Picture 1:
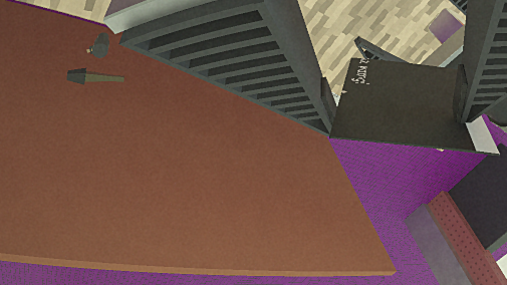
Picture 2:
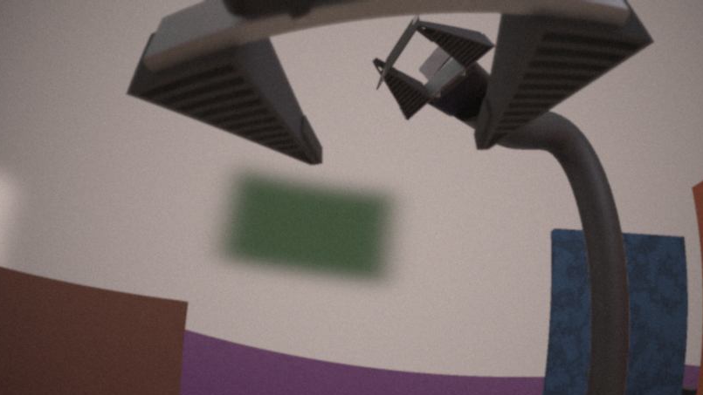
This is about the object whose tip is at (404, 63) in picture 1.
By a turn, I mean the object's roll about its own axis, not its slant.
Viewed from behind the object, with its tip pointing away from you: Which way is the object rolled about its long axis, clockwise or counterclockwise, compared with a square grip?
clockwise

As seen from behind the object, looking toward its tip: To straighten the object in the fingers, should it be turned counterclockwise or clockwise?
counterclockwise

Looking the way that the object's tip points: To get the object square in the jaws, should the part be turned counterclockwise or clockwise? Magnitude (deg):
counterclockwise, 12°
